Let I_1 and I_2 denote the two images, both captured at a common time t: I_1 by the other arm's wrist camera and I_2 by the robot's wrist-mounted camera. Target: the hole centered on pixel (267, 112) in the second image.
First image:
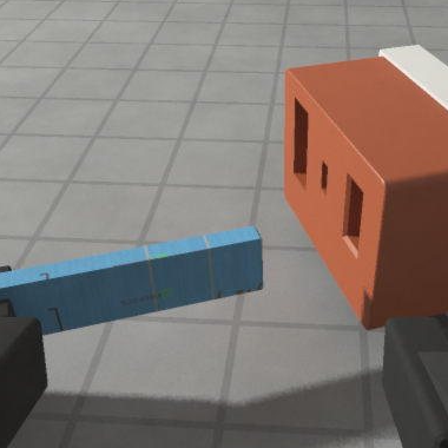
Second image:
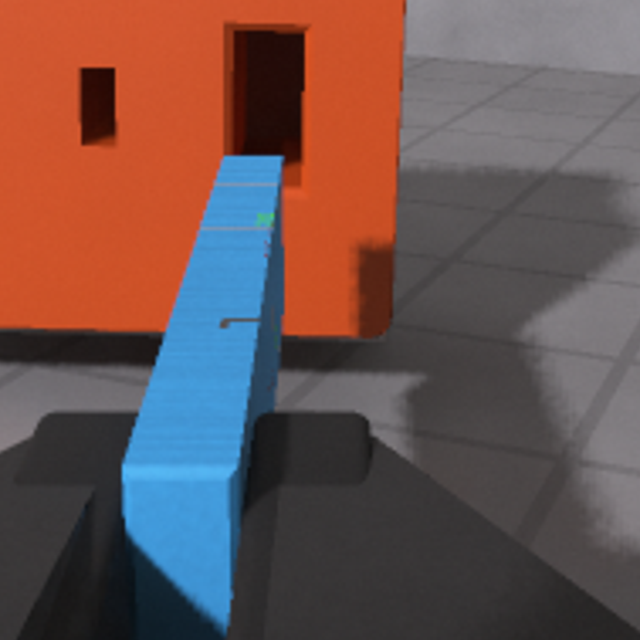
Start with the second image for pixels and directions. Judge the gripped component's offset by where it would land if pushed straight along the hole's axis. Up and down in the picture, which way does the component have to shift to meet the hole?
Up
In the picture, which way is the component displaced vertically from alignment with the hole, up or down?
Down
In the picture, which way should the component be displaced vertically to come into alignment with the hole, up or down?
Up
